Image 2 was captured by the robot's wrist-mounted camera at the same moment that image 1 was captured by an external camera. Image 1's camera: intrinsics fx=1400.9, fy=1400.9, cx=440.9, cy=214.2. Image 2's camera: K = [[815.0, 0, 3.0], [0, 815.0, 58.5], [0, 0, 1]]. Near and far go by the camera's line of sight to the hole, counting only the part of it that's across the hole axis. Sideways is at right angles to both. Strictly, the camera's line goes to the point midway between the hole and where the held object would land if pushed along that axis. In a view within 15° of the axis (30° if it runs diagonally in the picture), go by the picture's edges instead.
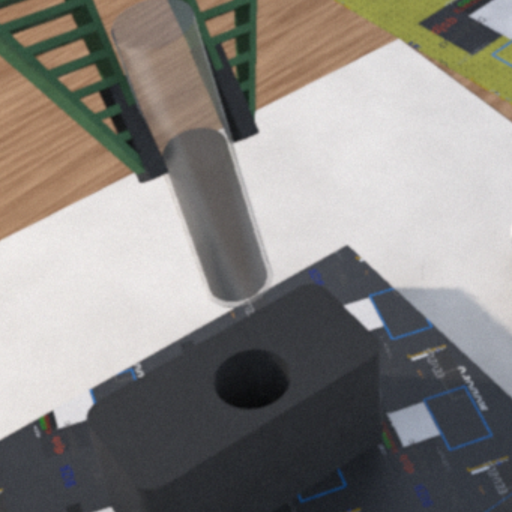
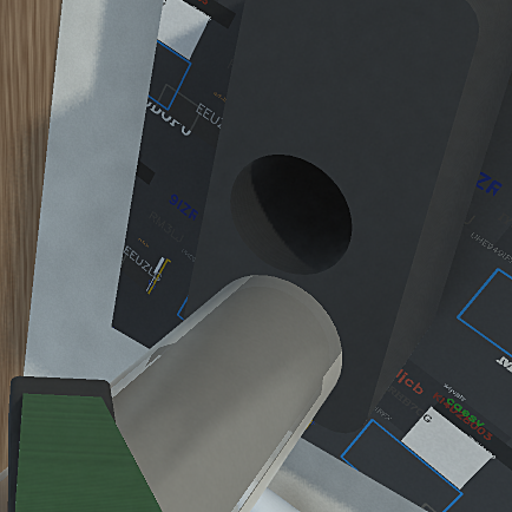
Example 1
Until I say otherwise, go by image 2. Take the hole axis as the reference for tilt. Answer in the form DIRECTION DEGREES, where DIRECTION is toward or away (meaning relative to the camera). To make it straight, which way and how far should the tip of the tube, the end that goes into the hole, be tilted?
toward 7
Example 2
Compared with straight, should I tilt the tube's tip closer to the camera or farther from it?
Closer to the camera.
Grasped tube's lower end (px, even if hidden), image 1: (239, 282)
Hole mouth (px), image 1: (252, 378)
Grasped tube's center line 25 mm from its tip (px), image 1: (223, 234)
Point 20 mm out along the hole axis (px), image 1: (247, 343)
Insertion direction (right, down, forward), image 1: [0.00, 0.71, 0.70]
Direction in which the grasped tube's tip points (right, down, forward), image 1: [0.12, 0.69, 0.71]
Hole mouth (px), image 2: (288, 214)
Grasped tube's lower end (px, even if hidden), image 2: (273, 339)
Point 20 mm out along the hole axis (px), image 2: (248, 245)
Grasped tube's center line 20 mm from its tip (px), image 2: (233, 383)
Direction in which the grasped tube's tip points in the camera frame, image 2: [0.60, -0.10, 0.79]
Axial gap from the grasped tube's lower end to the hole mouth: 35 mm
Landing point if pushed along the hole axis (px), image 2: (341, 269)
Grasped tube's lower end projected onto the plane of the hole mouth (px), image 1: (248, 346)
